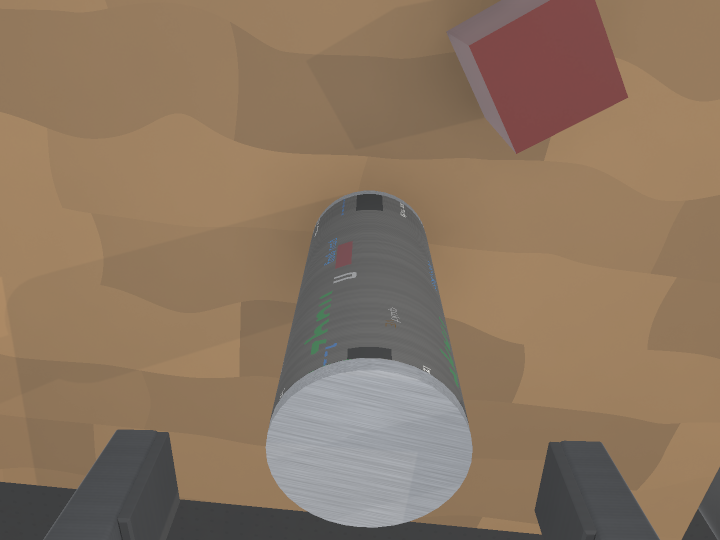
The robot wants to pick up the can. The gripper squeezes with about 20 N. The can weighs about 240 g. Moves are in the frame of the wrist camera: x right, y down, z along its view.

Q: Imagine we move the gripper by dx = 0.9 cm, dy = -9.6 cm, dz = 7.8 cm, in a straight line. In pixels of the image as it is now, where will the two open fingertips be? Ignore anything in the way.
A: [269, 126] and [497, 131]

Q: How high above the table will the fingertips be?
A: 3.7 cm

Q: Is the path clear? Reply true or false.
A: false

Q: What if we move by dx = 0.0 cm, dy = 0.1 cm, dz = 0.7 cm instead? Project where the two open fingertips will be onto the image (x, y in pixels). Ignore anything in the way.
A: [185, 460] and [531, 469]

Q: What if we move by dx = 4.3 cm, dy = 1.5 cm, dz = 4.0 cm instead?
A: [366, 472] and [646, 479]

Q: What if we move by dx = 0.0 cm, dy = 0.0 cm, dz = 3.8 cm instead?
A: [216, 422] and [499, 429]

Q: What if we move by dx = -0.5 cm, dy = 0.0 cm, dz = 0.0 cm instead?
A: [151, 466] and [517, 476]
